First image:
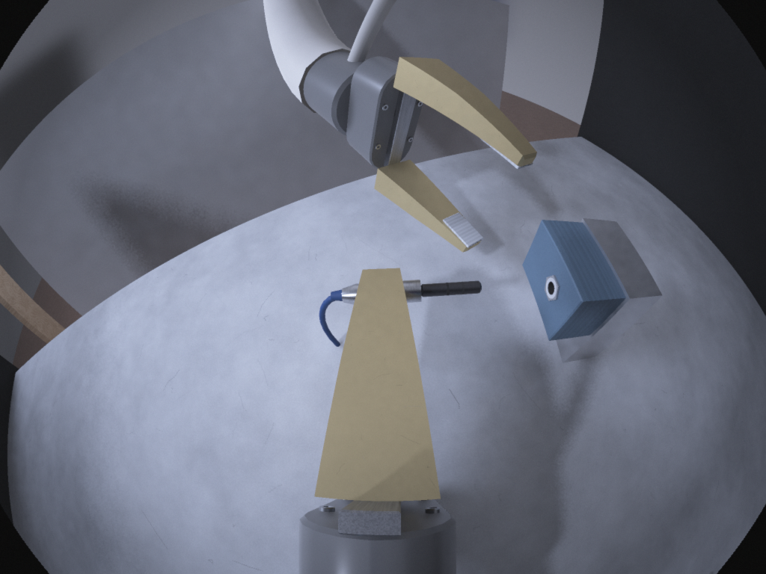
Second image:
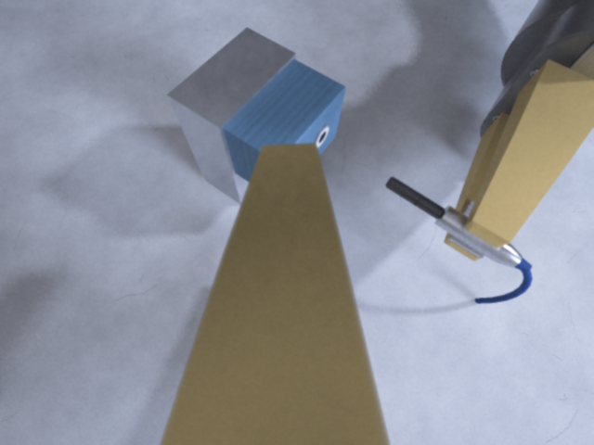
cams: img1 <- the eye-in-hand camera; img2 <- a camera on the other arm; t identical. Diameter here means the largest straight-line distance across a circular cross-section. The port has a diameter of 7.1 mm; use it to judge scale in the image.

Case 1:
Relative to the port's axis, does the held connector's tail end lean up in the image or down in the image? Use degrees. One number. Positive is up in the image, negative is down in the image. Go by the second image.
-1
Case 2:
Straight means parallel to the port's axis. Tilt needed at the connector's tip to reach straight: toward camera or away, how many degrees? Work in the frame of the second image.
Away, 2°
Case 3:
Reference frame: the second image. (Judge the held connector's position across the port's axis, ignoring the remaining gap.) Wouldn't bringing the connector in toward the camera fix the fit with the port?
No
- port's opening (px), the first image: (551, 288)
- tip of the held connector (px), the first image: (480, 286)
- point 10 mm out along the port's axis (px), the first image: (535, 288)
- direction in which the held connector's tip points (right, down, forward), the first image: [0.99, -0.06, -0.08]
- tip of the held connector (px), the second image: (387, 180)
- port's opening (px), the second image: (322, 137)
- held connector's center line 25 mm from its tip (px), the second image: (432, 208)
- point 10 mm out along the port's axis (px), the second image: (338, 146)
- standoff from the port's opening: 41 mm
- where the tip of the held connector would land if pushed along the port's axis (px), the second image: (319, 140)
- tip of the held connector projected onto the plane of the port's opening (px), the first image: (549, 284)
